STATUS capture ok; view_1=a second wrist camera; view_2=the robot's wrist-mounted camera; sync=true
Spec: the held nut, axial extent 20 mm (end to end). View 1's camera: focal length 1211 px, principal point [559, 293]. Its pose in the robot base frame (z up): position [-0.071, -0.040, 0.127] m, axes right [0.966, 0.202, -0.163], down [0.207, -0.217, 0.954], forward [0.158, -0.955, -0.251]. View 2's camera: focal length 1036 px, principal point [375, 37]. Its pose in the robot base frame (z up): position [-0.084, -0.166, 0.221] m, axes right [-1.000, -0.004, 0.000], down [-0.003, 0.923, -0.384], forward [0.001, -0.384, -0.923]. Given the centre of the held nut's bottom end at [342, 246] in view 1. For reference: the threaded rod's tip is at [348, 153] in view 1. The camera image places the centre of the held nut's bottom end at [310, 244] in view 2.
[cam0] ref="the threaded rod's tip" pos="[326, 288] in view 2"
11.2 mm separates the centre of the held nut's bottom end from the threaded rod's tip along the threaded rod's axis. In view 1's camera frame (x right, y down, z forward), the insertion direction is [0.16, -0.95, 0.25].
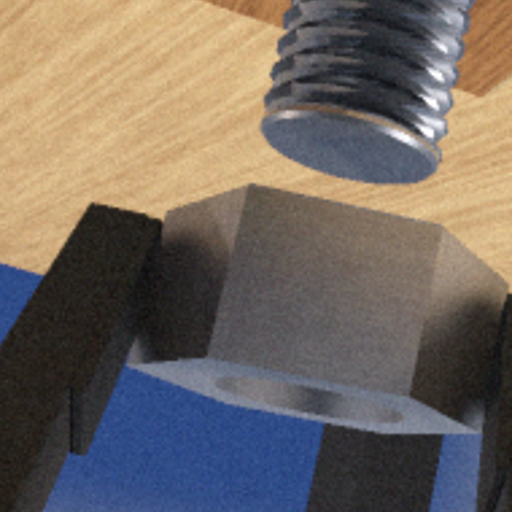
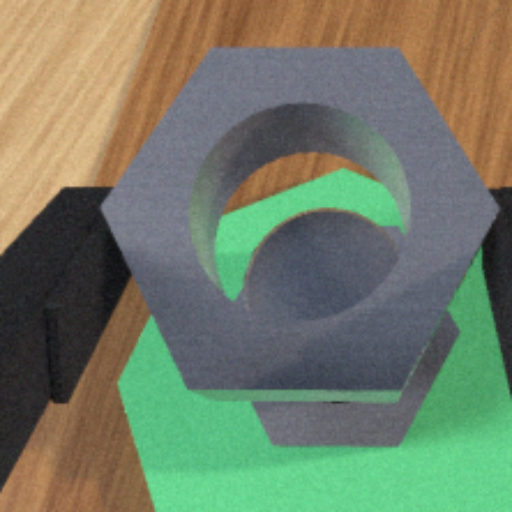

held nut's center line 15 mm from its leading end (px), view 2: [303, 218]
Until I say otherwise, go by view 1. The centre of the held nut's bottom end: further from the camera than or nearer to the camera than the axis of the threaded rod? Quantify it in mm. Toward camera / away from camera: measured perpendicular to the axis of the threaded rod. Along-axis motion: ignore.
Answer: further, 3.8 mm
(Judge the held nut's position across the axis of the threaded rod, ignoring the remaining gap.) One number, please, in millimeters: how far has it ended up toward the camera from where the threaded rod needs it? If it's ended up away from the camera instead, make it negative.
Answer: -3.8 mm
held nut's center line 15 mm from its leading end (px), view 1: [317, 358]
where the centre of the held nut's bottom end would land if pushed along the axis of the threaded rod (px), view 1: [360, 165]
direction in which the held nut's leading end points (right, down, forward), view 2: [0.00, 0.38, 0.92]
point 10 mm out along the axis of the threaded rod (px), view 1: [332, 226]
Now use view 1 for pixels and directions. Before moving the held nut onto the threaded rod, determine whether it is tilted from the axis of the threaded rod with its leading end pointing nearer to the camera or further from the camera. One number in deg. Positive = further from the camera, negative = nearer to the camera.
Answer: 0
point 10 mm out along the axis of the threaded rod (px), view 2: [322, 276]
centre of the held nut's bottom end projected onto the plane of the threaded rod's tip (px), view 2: [315, 260]
